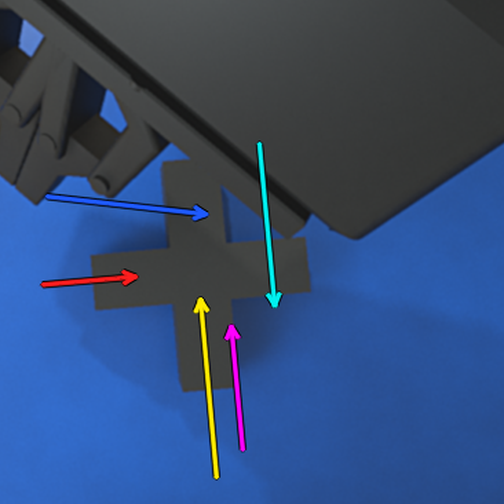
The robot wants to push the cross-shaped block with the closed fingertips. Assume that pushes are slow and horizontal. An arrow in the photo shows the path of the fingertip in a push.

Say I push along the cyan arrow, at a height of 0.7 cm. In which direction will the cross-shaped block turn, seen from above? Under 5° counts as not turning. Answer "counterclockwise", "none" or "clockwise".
clockwise

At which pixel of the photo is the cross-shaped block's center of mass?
(197, 272)

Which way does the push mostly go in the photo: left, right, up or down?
down
